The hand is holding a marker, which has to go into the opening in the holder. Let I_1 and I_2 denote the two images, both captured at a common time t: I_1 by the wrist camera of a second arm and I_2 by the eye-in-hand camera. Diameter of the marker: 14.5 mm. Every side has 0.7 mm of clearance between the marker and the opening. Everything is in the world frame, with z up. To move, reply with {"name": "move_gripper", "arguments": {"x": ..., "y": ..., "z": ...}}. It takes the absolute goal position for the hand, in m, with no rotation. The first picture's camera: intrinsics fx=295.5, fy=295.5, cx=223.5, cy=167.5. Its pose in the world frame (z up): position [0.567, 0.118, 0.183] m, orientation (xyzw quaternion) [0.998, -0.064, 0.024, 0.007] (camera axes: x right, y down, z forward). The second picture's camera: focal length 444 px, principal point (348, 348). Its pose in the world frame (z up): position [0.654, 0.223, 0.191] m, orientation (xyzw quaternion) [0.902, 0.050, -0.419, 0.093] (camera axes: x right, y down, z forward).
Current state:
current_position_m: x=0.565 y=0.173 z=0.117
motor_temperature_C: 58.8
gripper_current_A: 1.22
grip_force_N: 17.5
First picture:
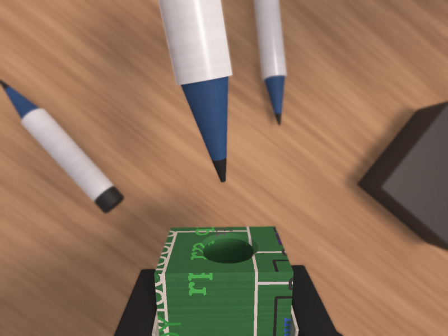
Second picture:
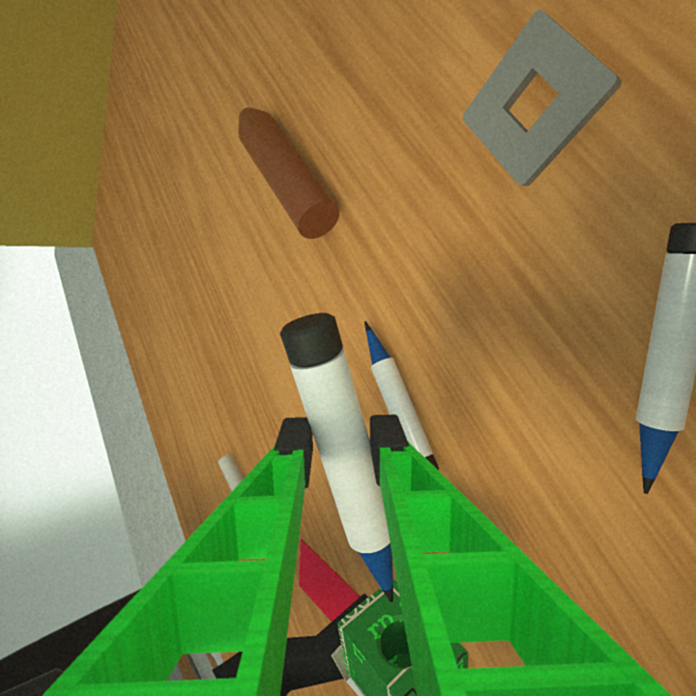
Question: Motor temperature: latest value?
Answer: 58.8 C
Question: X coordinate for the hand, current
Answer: 0.565
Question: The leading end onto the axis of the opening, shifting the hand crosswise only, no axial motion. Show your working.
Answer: Now at x=0.565 y=0.173 z=0.117
Move by x=0.002 y=0.000 z=-0.002
x: 0.565 + 0.002 = 0.567
y: 0.173 + 0.000 = 0.173
z: 0.117 - 0.002 = 0.115
Answer: {"name": "move_gripper", "arguments": {"x": 0.567, "y": 0.173, "z": 0.115}}
